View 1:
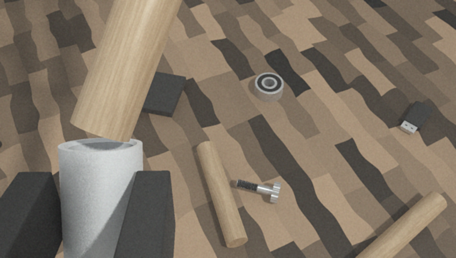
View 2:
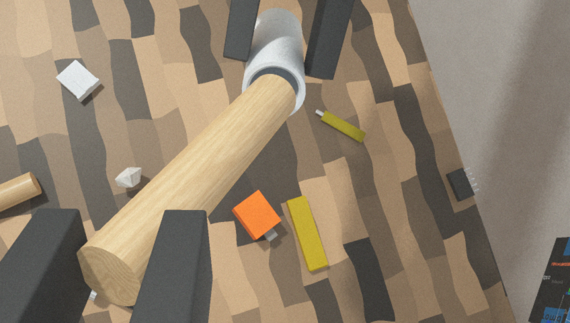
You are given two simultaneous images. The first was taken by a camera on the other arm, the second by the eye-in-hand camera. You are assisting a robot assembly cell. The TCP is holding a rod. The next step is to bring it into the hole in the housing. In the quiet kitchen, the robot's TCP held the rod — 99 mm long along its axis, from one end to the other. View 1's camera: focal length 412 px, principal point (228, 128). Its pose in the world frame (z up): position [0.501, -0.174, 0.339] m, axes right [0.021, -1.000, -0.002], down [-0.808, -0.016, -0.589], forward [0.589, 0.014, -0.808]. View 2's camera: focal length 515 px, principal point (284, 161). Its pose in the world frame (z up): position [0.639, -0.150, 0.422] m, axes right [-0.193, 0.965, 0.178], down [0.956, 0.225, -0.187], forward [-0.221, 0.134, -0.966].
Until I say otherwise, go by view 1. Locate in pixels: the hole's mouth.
(101, 144)

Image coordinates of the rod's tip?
(100, 131)

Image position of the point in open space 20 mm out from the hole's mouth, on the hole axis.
(98, 78)

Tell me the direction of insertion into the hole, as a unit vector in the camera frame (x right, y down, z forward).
[-0.01, 0.99, 0.14]

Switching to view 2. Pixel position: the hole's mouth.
(273, 91)

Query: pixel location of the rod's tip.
(273, 96)

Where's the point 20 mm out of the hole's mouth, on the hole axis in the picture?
(272, 116)

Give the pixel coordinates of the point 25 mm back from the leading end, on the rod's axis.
(245, 127)

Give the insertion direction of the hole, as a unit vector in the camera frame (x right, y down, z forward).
[0.01, -0.56, 0.83]

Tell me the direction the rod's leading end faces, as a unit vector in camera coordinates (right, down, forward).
[0.37, -0.52, 0.77]

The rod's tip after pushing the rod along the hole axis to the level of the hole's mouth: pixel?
(273, 91)

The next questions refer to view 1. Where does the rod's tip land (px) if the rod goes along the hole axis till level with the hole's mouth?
(100, 144)

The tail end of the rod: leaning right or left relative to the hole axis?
Right

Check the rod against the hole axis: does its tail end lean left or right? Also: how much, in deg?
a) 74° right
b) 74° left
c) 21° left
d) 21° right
d
